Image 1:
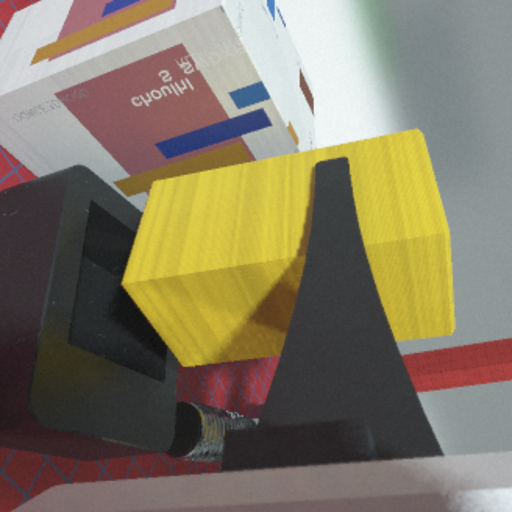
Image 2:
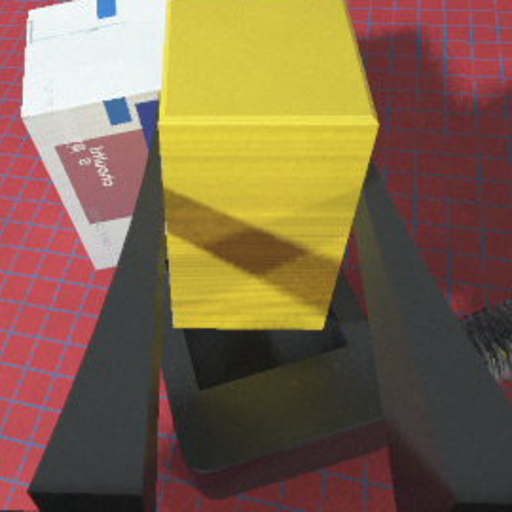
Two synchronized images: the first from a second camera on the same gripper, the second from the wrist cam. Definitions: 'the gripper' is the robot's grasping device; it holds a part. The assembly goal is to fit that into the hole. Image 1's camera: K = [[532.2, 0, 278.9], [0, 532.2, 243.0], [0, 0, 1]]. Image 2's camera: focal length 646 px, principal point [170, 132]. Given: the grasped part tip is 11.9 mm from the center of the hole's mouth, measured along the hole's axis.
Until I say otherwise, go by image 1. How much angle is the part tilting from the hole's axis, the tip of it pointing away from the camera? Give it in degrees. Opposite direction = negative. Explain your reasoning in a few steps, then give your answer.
Tip at [164, 274]
50 mm back along its center line: [329, 248]
If it were straight, that would be at [323, 236]
The difference has a component of 4.7 px further from the camera
At about 0.85 px/mm, that's 4.7 / 0.85 = 5.5 mm
Its rear end leans asin(5.5 / 50) = 6° that way, so its tip points nearer to the camera
Answer: -6
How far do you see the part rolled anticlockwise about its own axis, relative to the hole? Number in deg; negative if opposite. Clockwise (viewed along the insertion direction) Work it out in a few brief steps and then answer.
Across its tip, its midline runs from [152, 326] to [175, 230]
Matched to the hole, that would run from [160, 334] to [168, 221]
So it's rolled about 15° clockwise
Answer: -15
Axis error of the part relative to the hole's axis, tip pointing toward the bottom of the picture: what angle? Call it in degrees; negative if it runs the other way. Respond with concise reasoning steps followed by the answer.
Tip at [164, 274]
50 mm back along its center line: [329, 248]
If it were straight, that would be at [323, 236]
The difference has a component of 12.8 px toward the bottom of the picture
At about 3.64 px/mm, that's 12.8 / 3.64 = 3.5 mm
Its rear end leans asin(3.5 / 50) = 4° that way, so its tip points toward the top of the picture
Answer: -4
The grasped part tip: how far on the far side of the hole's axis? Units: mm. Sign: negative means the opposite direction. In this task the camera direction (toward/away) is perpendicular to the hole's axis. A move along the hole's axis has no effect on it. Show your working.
Image 1: tip at [164, 274], hole at [129, 295]
Image 2: tip at [243, 267], hole at [250, 300]
Let g be the gap along the axis, d the offset away from image 1's camera, and s the offset downward in image 1
s ≈ -3.5 mm
In image 1 it looks 11.2 mm out along the axis: 0.82 g + 0.57 d + 0.01 s = 11.2
In image 2 it looks -0.3 mm across the axis (right is positive): 0.77 d + 0.64 s = -0.3
Solving: g = 11.9 mm, d = 2.5 mm
Answer: 2.5
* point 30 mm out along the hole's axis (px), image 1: [217, 274]
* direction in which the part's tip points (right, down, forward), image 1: [-0.97, 0.16, 0.21]
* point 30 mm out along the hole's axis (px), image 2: [241, 245]
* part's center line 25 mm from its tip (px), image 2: [247, 215]
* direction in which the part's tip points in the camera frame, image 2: [0.04, 0.69, 0.72]
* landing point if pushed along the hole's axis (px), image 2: [247, 287]
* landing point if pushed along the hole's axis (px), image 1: [131, 282]
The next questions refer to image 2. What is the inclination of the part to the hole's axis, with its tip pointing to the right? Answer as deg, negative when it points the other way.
-7
